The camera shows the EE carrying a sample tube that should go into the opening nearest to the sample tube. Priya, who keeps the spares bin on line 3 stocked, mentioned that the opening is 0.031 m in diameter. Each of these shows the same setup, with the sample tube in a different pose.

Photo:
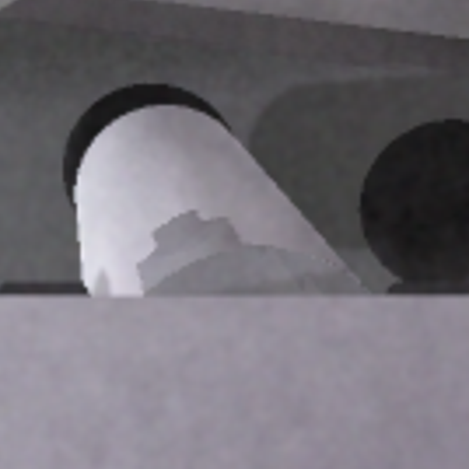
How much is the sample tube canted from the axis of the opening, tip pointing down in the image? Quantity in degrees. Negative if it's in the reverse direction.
3
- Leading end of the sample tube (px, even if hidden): [164, 191]
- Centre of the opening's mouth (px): [152, 171]
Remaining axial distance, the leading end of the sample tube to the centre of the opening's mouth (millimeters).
Hard to tell when looking along the axis: roughly 5 to 27 mm. A look from the side would settle it.

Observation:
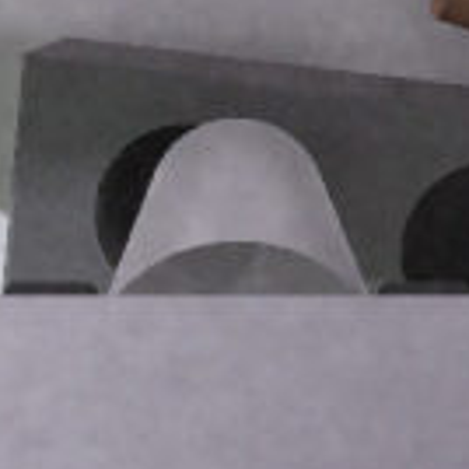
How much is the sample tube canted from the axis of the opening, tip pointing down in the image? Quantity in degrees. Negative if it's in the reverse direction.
0
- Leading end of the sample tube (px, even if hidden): [237, 204]
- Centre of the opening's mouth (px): [186, 215]
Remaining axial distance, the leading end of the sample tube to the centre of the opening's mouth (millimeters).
Hard to tell when looking along the axis: roughly 0 to 18 mm. A look from the side would settle it.

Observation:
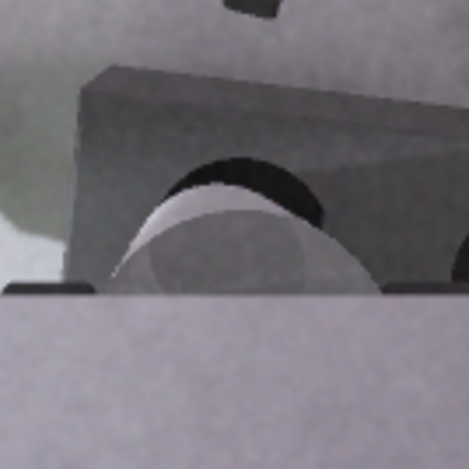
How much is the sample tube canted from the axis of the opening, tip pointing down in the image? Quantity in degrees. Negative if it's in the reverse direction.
9
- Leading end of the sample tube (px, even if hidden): [217, 271]
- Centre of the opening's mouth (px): [240, 247]
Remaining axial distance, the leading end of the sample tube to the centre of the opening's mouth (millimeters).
Hard to tell when looking along the axis: roughly 0 to 21 mm. A look from the side would settle it.

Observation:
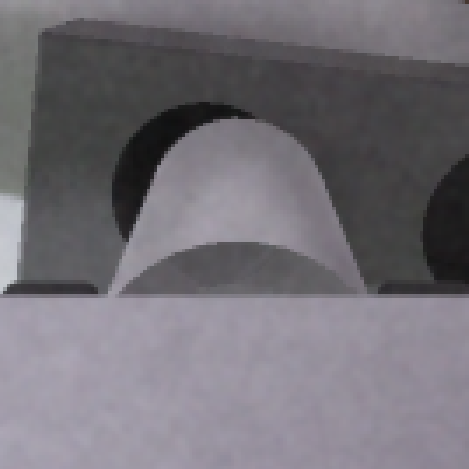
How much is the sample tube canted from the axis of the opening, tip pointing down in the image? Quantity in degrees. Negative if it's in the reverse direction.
0
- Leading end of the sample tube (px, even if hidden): [238, 204]
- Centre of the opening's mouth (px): [205, 195]
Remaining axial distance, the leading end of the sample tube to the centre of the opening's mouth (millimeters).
Hard to tell when looking along the axis: roughly 0 to 15 mm. A look from the side would settle it.

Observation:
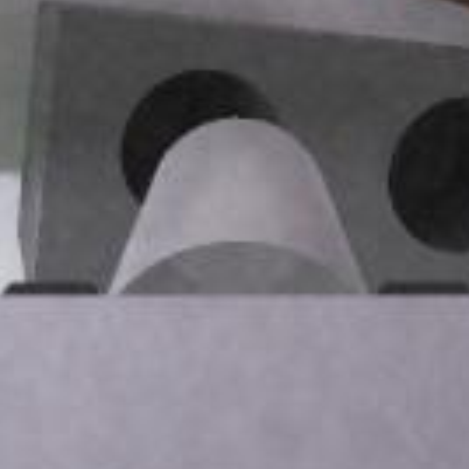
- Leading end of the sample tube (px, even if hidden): [238, 204]
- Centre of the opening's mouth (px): [204, 152]
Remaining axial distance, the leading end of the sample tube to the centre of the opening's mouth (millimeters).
Hard to tell when looking along the axis: roughly 20 to 43 mm. A look from the side would settle it.

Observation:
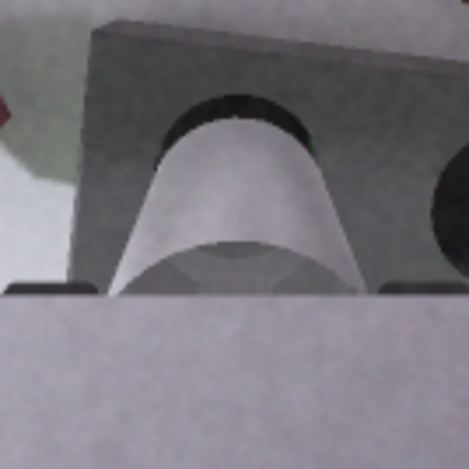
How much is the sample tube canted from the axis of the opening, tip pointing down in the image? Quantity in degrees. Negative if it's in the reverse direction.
0
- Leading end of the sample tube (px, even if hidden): [238, 204]
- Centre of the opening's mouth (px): [238, 177]
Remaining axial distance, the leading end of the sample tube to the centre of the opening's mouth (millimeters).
Hard to tell when looking along the axis: roughly 18 to 42 mm. A look from the side would settle it.

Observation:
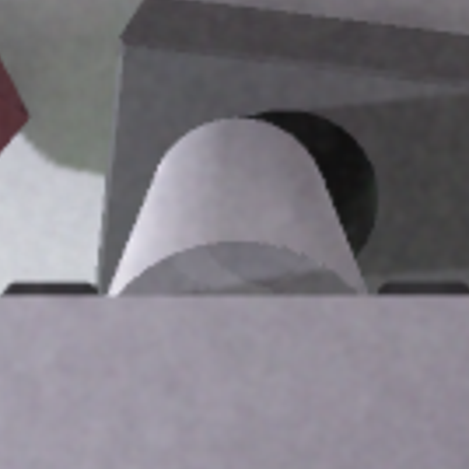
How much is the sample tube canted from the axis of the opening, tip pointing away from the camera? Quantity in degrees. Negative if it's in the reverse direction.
6
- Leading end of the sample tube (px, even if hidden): [238, 204]
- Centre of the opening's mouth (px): [284, 201]
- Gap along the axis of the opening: 2 mm

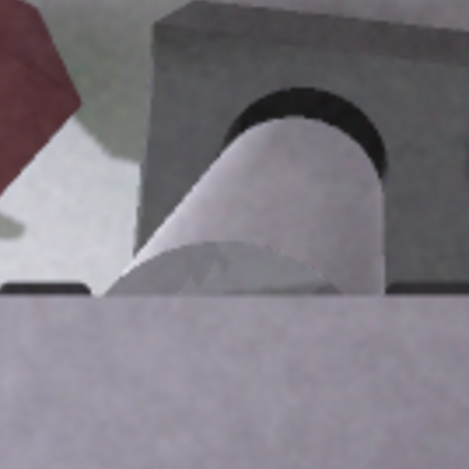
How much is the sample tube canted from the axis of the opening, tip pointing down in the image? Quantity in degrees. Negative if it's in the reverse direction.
3
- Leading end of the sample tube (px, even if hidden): [294, 204]
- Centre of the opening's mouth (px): [302, 172]
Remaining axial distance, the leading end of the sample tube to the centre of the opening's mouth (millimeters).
Hard to tell when looking along the axis: roughly 15 to 38 mm. A look from the side would settle it.
